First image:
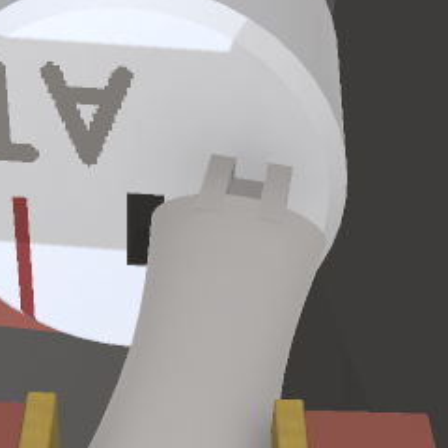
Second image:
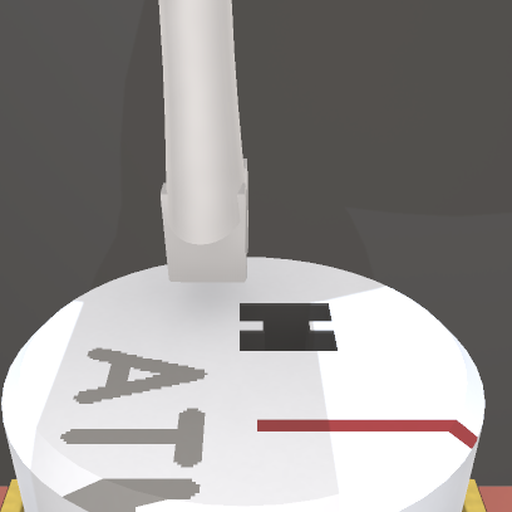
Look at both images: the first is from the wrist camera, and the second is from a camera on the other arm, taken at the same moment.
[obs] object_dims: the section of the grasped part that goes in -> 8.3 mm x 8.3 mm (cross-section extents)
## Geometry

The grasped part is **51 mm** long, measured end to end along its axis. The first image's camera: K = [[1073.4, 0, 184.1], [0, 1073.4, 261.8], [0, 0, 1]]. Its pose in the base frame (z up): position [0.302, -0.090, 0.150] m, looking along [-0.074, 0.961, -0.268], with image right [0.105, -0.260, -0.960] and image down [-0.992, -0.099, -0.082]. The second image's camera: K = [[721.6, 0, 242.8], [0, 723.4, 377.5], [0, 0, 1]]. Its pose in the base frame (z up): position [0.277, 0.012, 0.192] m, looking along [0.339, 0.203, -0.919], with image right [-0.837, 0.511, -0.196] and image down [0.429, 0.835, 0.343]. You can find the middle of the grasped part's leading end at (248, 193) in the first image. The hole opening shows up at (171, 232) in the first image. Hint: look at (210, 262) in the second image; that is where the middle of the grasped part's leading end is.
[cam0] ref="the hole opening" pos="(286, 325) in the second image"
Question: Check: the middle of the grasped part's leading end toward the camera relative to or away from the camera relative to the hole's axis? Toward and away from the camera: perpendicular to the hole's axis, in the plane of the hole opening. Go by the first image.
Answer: toward
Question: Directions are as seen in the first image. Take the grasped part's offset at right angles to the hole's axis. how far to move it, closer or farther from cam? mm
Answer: farther, 8.6 mm
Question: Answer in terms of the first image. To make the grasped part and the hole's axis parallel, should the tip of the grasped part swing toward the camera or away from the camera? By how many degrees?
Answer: toward, 1 degree
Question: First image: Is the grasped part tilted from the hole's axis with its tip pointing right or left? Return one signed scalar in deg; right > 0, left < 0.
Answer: 6
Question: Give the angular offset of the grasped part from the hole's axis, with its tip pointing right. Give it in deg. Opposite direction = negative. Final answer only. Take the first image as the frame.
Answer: 6
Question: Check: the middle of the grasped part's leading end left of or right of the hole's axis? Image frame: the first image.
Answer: right
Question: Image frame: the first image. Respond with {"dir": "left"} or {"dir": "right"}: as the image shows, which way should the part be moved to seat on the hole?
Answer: {"dir": "left"}
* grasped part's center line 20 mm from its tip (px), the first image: (218, 311)
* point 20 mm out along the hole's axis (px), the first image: (152, 353)
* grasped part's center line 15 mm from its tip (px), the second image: (203, 130)
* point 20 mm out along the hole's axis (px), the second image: (293, 132)
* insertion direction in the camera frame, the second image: [0.00, 0.82, 0.57]
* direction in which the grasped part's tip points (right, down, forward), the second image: [0.02, 0.76, 0.65]
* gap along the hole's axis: 3.4 mm
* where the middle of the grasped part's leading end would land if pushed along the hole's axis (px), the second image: (211, 289)
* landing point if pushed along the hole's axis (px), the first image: (249, 175)
